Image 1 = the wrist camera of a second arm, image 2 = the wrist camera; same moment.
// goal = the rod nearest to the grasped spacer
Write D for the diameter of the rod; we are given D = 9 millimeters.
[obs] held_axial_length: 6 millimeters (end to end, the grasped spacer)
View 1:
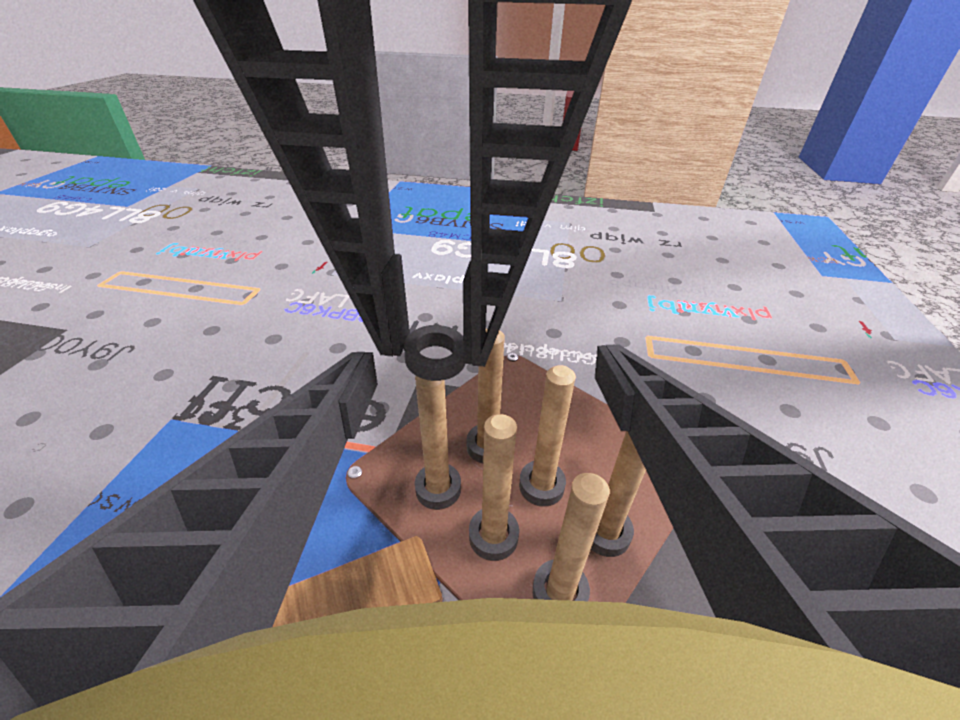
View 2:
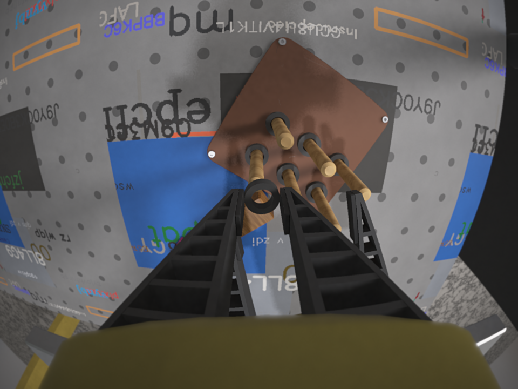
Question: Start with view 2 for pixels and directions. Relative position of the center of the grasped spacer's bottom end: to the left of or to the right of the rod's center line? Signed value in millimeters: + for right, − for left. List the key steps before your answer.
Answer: Leading end at [261, 194], rod at [256, 186]
Gap along the axis ≈ 7.3 mm
Pushed straight on, it lands at [261, 188]
Its miss has a component of 5.1 px right
Scale that way ≈ 1.83 px/mm
Offset = 5.1 / 1.83 = 2.8 mm
Answer: 2.8

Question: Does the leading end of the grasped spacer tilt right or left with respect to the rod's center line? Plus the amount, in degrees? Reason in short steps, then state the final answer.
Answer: Leading end at [261, 194]
10 mm back along its center line: [263, 203]
If it were straight, that would be at [261, 202]
The difference has a component of 1.6 px right
At about 2.06 px/mm, that's 1.6 / 2.06 = 0.8 mm
Its back end leans asin(0.8 / 10) = 5° that way, so its leading end points left
Answer: left, 5°

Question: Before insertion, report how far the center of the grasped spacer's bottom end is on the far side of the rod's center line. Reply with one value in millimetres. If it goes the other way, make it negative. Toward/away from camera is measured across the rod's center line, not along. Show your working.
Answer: View 2: leading end at [261, 194], rod at [256, 186]
View 1: leading end at [435, 359], rod at [429, 373]
Let g be the gap along the axis, d the offset away from view 2's camera, and s the offset to the right in view 2
s ≈ 2.8 mm
In view 2 it looks 4.1 mm out along the axis: 0.4 g + 0.92 d - 0.02 s = 4.1
In view 1 it looks 3.9 mm out along the axis: 0.75 g - 0.63 d - 0.21 s = 3.9
Solving: g = 7.2 mm, d = 1.4 mm
Answer: 1.4
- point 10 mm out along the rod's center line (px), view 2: [255, 193]
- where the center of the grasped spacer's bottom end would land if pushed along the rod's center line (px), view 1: [436, 377]
